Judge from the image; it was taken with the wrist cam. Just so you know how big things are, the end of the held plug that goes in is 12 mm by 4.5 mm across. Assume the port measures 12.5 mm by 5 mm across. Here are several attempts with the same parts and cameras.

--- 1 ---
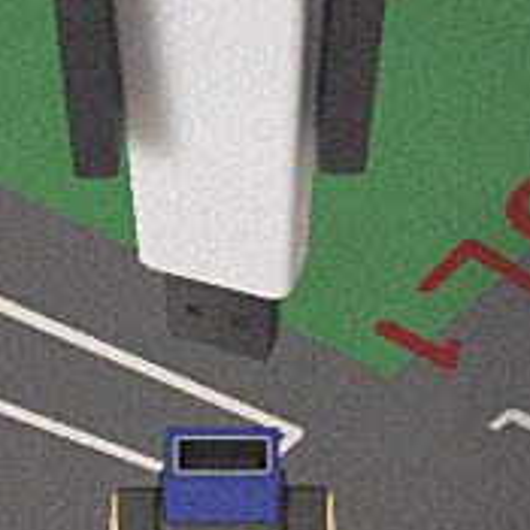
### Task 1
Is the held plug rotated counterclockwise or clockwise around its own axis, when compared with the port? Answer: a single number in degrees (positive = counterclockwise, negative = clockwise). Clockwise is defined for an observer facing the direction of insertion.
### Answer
-20
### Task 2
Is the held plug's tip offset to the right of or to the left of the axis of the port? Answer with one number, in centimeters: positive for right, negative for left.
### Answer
0.0
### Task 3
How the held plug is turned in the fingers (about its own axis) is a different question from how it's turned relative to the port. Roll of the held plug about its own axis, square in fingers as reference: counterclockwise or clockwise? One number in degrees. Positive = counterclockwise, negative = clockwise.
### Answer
-20
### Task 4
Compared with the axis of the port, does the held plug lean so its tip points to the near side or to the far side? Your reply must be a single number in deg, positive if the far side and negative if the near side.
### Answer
-8
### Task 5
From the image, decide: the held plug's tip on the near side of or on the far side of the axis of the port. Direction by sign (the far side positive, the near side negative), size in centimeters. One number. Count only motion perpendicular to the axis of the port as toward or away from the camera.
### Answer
+0.1
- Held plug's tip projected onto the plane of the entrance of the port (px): [223, 445]

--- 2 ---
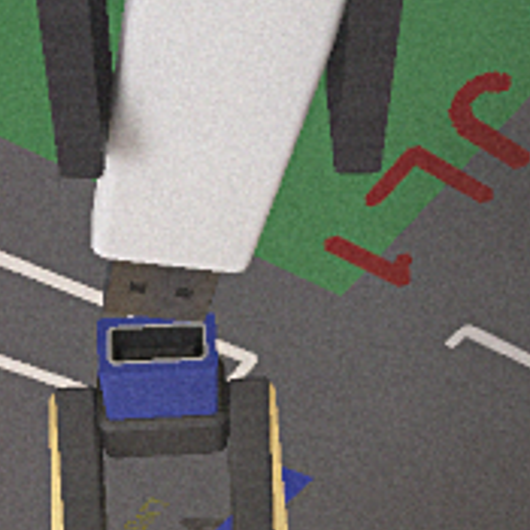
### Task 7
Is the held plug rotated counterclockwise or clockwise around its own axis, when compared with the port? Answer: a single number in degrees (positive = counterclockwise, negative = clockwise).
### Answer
-3
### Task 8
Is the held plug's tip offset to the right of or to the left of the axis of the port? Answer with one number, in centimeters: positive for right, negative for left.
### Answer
0.0
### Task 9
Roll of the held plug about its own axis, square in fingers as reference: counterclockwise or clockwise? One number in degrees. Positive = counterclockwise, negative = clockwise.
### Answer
0
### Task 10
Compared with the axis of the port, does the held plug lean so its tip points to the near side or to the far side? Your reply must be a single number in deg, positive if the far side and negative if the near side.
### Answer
0
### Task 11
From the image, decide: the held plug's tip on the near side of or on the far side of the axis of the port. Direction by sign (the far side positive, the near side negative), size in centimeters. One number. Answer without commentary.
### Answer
-0.6
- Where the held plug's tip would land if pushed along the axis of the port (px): [161, 383]
